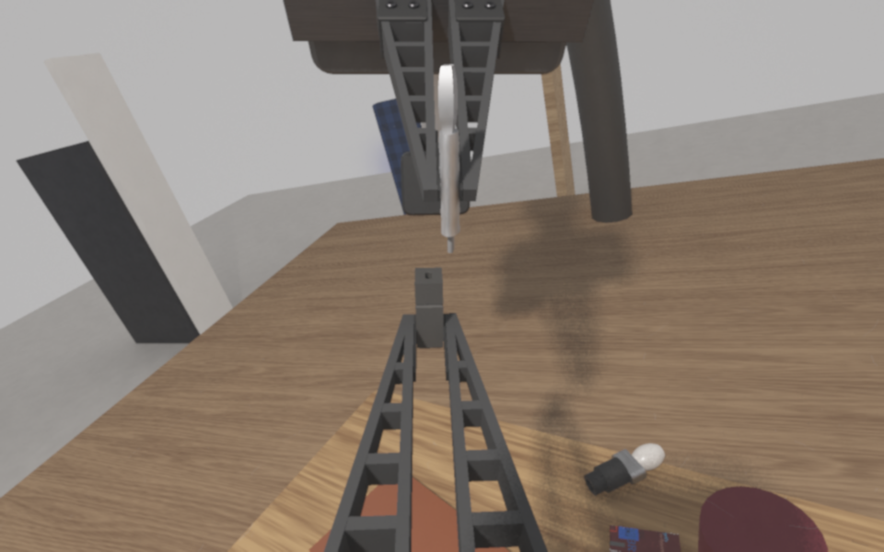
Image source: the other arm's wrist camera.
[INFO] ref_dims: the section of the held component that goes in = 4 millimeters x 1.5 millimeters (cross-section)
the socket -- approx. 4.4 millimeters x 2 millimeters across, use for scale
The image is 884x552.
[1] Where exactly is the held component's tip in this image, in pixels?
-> [451, 250]
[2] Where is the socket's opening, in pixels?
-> [428, 275]
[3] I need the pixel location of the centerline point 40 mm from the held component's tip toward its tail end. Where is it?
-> [448, 98]
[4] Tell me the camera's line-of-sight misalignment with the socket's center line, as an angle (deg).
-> 63°
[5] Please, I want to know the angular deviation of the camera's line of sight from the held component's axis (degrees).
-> 64°
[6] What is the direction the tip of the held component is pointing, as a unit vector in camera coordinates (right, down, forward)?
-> [0.03, 0.87, 0.49]
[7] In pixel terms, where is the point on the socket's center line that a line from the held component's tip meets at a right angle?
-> [427, 240]
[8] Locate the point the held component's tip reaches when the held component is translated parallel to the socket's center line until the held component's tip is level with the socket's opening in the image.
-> [451, 286]
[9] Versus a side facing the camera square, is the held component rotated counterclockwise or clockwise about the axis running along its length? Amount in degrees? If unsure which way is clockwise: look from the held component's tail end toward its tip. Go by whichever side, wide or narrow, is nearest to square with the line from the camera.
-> Can't tell exactly from this view: somewhere between 15° clockwise and 18° counterclockwise. A closer look or another angle would help.
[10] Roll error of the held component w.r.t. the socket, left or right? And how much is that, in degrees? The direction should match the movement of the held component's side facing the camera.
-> Hard to tell from this view: probably between 27° left and 6° right. A closer look or another angle would help.
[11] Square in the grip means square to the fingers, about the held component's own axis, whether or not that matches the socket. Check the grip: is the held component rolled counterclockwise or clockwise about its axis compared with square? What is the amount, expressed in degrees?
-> Can't tell exactly from this view: probably between 16° clockwise and 17° counterclockwise. I'd look again from closer, or from another side.
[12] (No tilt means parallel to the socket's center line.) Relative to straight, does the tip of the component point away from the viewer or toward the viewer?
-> away
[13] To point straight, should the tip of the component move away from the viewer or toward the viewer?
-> toward
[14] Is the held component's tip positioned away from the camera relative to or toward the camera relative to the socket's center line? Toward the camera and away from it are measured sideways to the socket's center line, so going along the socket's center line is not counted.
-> toward
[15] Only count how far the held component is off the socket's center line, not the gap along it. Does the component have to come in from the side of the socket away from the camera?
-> No
